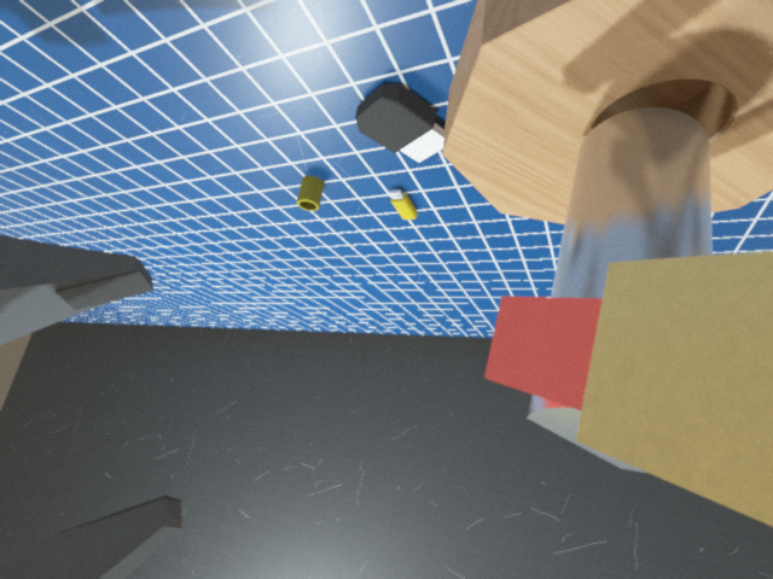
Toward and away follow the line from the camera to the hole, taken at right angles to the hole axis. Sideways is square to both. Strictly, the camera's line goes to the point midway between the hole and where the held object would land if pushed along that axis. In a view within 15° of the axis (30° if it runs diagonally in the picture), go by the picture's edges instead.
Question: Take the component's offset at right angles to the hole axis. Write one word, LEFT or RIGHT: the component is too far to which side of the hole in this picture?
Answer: LEFT

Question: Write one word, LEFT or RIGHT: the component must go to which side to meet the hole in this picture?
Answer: RIGHT

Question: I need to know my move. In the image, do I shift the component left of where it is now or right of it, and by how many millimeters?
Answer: Right of it, 5.9 mm

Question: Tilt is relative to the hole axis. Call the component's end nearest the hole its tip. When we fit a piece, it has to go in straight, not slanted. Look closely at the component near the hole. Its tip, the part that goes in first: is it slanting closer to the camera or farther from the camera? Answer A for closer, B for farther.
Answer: B

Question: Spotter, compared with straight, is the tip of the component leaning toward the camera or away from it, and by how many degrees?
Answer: Away from the camera, 16°

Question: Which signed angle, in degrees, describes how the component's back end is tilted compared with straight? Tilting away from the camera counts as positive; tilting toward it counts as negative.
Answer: -16°

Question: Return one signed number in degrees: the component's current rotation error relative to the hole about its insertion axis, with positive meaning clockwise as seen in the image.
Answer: -5

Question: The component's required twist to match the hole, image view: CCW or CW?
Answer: CW

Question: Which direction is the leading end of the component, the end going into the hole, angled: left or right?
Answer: right
